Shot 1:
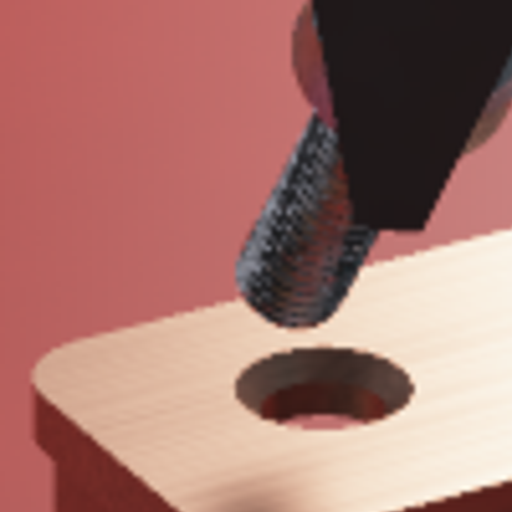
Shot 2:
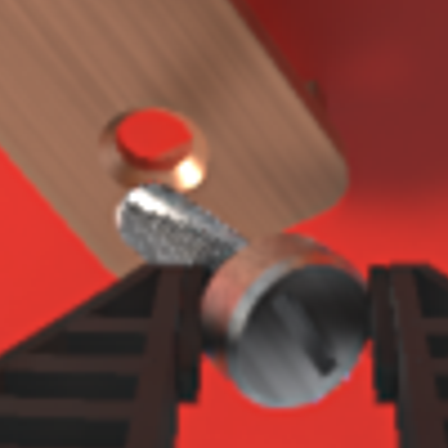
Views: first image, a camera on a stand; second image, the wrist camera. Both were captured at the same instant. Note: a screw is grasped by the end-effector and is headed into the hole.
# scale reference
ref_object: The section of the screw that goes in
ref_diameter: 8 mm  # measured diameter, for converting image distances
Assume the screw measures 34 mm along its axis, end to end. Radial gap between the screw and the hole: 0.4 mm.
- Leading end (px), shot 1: [288, 283]
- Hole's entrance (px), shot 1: [324, 387]
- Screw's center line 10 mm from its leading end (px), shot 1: [328, 207]
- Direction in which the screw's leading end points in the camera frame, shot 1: [-0.32, 0.54, 0.78]
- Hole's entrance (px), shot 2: [152, 152]
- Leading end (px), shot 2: [148, 214]
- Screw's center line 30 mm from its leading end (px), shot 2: [285, 319]
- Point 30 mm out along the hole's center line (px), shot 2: [129, 340]
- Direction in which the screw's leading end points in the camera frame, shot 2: [-0.51, -0.19, 0.84]
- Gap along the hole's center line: 8.1 mm
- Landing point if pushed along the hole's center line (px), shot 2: [154, 169]
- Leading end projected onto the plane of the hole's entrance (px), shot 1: [288, 388]

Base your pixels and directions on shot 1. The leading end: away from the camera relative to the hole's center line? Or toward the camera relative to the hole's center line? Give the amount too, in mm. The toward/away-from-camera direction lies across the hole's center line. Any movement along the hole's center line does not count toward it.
0.0 mm

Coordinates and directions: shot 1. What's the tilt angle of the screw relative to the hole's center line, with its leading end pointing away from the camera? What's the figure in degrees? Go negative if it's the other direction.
31

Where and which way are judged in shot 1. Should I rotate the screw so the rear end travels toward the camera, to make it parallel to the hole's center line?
No

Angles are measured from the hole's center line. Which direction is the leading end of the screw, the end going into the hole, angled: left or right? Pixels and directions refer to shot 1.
left

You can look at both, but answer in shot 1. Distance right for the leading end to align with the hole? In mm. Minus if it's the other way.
2.5

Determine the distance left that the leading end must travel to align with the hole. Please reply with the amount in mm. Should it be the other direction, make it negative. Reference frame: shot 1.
-2.5
